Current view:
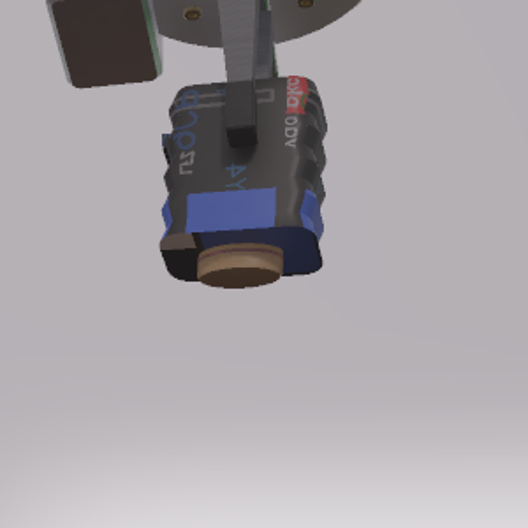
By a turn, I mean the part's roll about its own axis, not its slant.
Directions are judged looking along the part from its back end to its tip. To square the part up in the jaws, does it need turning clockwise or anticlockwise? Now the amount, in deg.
Anticlockwise, 3.7°
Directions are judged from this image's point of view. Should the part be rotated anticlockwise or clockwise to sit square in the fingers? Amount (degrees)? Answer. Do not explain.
Clockwise, 3.7°
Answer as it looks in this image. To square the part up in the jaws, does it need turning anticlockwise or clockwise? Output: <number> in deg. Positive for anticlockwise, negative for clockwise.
-3.7
